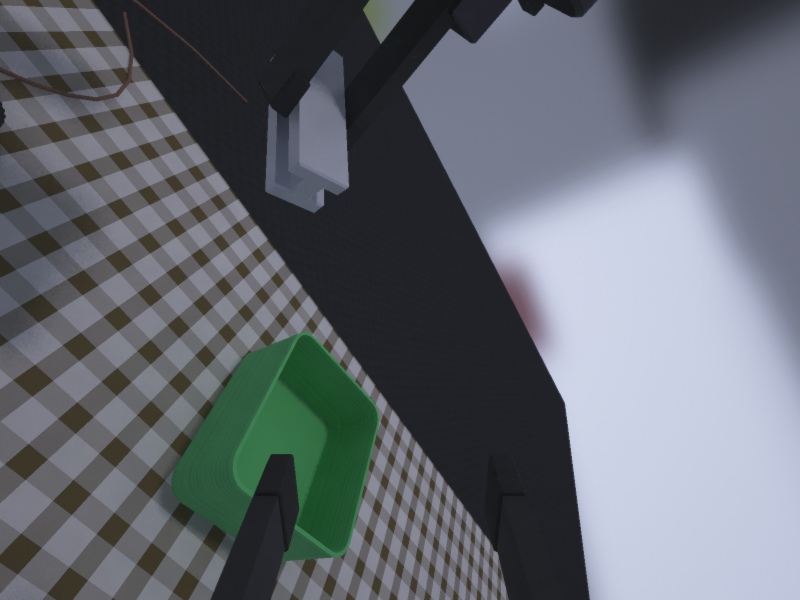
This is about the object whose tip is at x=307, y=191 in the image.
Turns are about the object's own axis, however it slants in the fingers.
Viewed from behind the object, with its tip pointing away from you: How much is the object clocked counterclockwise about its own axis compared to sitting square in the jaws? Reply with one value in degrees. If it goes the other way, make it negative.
-6
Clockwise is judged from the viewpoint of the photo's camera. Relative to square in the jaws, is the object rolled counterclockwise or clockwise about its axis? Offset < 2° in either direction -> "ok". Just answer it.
Counterclockwise
